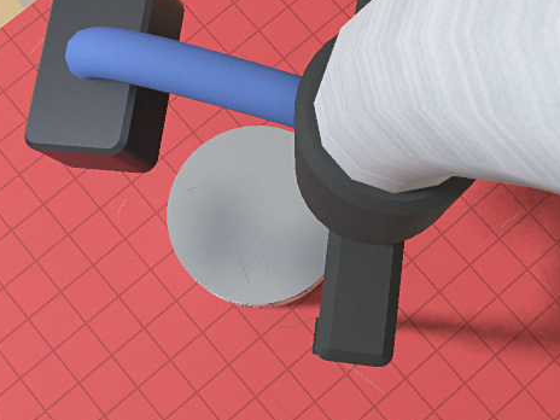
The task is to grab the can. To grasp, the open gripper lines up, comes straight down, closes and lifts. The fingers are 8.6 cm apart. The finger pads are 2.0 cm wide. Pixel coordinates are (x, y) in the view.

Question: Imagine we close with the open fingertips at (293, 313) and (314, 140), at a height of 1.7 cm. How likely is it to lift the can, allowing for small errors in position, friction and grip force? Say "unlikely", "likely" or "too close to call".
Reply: likely
